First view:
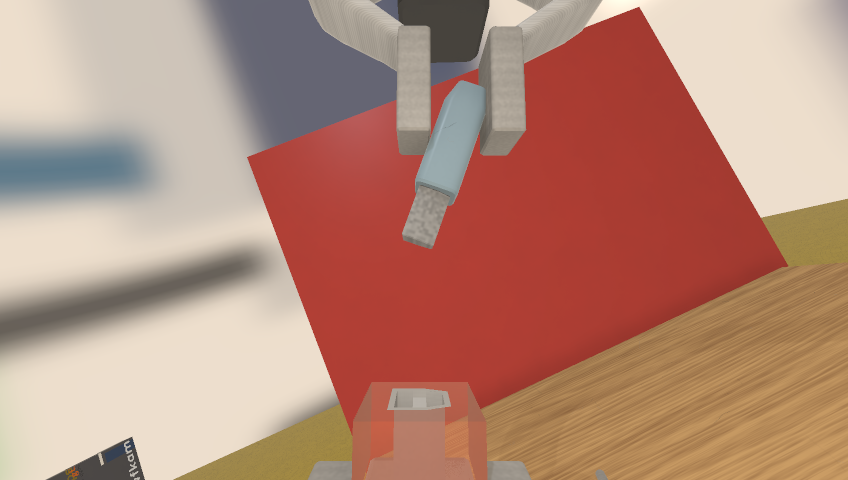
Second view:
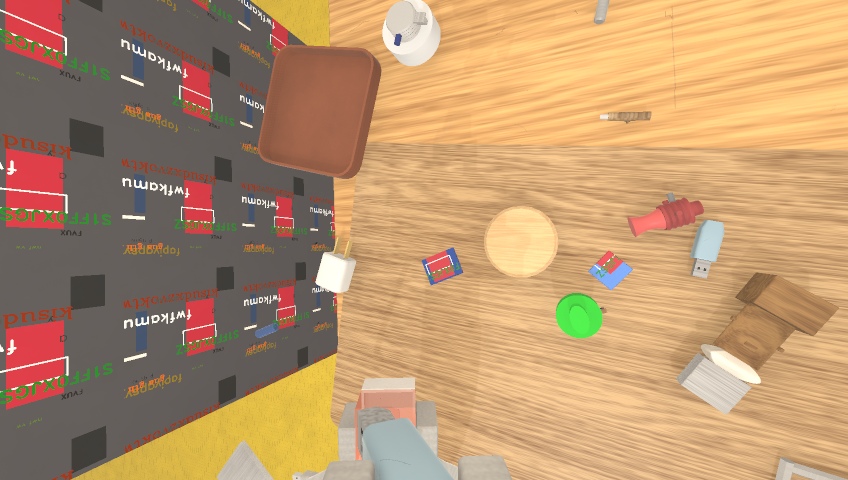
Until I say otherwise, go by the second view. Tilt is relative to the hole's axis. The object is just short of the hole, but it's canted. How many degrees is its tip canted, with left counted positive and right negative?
+19°
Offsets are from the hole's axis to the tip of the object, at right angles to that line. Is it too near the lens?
Yes
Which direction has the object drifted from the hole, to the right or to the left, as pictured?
It has drifted to the left.
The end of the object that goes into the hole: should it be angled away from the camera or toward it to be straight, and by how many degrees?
Toward the camera, 5°
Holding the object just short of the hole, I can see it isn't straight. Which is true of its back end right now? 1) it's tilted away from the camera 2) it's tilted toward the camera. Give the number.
2
